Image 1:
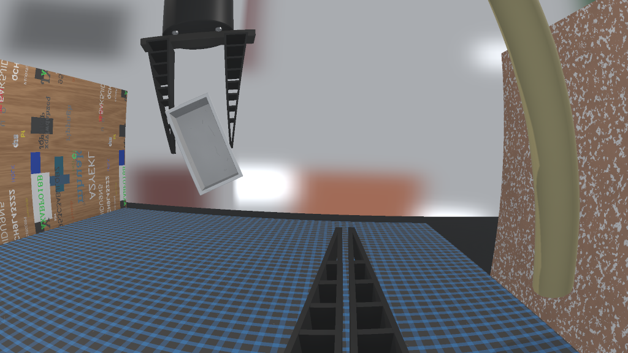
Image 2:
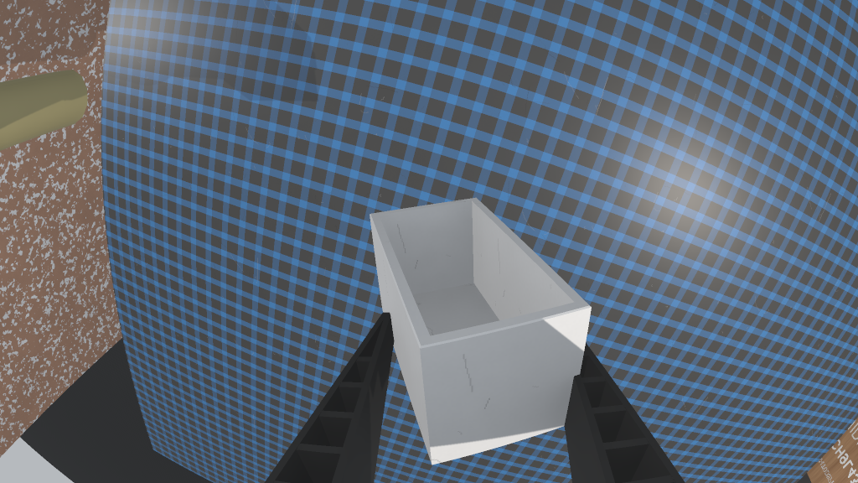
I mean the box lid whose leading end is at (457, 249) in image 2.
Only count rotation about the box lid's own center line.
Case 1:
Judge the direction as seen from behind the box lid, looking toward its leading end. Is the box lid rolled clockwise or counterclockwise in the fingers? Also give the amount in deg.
19 deg clockwise
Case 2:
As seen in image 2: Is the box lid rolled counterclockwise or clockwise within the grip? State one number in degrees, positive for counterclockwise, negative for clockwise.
19
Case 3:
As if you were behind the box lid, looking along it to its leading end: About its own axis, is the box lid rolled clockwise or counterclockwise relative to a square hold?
clockwise
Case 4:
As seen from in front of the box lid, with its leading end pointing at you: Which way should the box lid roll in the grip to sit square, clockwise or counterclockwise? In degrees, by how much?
19 deg clockwise
